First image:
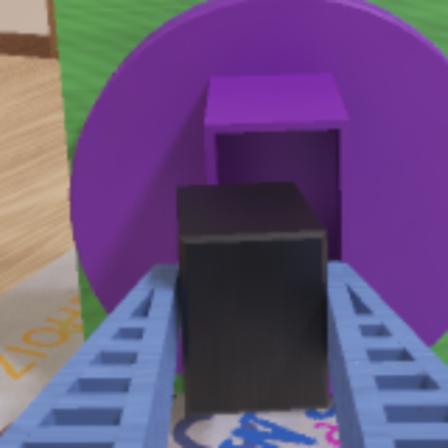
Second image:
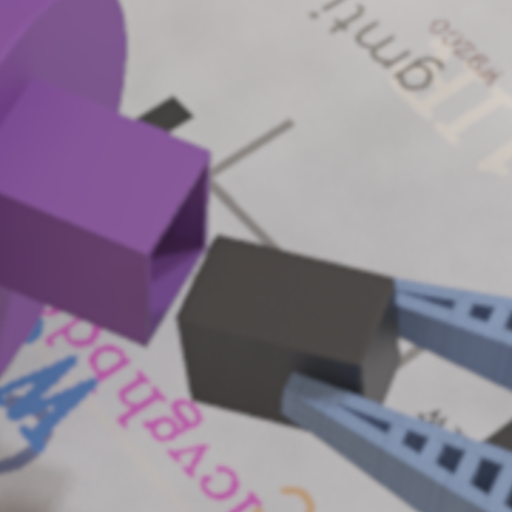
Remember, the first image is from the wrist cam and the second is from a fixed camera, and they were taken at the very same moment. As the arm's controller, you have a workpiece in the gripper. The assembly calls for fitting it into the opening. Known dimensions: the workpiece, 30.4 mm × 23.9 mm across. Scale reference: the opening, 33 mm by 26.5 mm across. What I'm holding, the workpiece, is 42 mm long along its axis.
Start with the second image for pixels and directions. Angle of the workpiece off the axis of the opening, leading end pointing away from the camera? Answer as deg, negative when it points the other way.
4
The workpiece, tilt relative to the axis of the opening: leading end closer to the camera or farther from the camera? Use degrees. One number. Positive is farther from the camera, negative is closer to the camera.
4
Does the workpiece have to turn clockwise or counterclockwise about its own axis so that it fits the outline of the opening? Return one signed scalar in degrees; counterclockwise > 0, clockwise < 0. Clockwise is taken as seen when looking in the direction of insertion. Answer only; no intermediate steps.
1
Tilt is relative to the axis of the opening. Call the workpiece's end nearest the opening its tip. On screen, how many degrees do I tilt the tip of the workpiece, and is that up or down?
8°, up
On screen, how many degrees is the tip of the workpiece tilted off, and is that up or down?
8°, down
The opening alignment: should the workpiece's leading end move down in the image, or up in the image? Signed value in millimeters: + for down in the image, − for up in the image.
-11.4
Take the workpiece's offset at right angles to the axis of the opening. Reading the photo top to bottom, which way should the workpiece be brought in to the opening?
Toward the top
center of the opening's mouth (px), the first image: (278,205)
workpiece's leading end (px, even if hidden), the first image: (236,255)
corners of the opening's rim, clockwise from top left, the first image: (213,133), (340,129), (341,274), (220,277)
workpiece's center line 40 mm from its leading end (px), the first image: (255,322)
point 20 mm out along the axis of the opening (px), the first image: (282,242)
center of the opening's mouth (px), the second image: (178,250)
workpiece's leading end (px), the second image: (200,317)
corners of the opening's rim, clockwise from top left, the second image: (207,162), (204,248), (150,337), (151,252)
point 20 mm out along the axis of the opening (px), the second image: (261,285)
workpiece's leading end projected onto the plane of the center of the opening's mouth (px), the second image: (159,299)
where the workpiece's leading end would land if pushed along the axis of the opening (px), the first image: (236,236)
